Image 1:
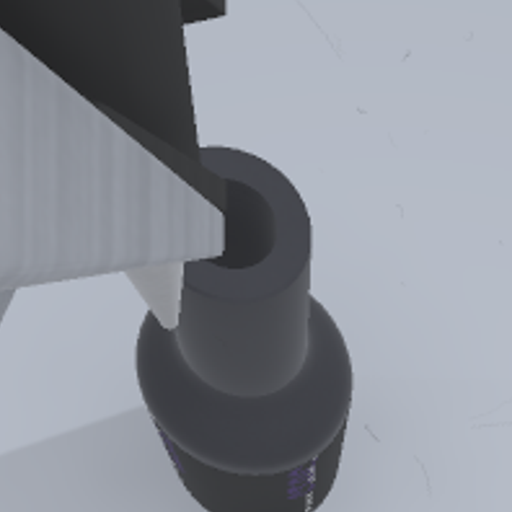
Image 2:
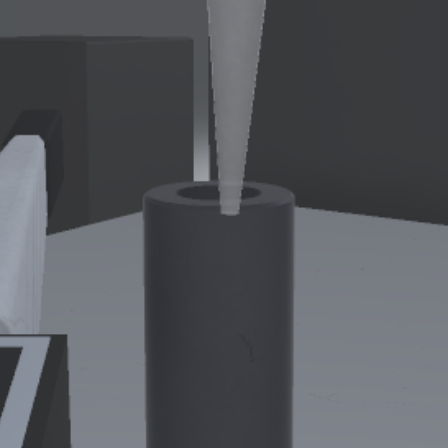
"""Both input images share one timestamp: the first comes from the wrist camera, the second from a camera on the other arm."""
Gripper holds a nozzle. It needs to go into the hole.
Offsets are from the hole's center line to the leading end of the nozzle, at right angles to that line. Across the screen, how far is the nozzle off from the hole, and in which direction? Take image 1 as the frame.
7.6 mm to the left
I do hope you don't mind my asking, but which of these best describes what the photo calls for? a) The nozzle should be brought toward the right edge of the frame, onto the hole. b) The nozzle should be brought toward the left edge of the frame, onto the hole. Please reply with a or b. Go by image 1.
a
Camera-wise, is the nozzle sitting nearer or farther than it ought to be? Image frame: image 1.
nearer
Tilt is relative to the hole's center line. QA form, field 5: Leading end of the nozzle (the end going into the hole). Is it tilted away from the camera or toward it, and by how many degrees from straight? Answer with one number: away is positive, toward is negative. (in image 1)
2°
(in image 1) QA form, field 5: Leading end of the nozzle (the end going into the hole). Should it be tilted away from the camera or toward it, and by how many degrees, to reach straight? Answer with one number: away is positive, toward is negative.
-2°
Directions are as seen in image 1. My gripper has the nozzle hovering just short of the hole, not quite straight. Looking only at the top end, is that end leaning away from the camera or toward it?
Toward the camera.
